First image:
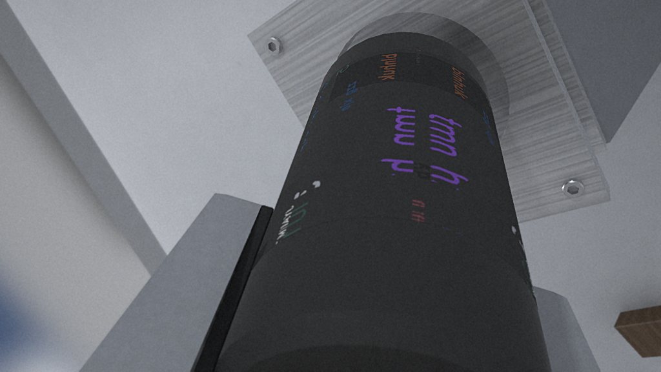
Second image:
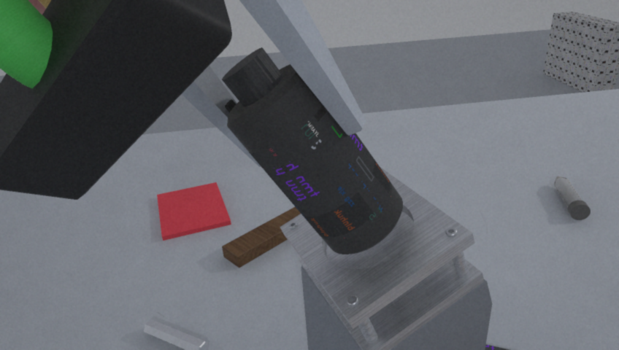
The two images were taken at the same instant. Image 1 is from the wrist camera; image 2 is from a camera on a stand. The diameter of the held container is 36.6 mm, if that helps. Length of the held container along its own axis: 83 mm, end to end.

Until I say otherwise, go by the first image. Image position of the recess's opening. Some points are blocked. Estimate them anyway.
(413, 106)

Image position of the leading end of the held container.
(400, 111)

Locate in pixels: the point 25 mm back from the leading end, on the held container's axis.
(395, 178)

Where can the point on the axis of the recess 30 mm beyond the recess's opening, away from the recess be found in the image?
(367, 169)

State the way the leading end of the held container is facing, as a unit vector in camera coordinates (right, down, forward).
[0.15, -0.60, 0.79]

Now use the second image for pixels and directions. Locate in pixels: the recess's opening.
(366, 231)

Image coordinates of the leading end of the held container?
(367, 224)

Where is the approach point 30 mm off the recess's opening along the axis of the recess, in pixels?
(344, 179)

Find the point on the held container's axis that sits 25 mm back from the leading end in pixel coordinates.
(334, 181)

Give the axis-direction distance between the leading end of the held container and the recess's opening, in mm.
4.5

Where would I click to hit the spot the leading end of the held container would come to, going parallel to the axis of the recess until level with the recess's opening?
(370, 231)

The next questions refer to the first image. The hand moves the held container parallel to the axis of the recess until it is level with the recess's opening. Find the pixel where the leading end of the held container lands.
(406, 103)

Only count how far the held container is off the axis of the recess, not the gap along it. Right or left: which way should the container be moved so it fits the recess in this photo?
right

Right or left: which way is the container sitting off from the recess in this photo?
left

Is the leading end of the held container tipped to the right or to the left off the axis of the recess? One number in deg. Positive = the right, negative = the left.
-15.0

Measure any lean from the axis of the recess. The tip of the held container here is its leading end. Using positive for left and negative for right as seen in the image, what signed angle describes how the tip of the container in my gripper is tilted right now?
15.0°

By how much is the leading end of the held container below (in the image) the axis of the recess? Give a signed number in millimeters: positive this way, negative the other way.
-0.4

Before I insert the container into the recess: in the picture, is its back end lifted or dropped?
Dropped

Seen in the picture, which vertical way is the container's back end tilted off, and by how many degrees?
Down, 4.5°
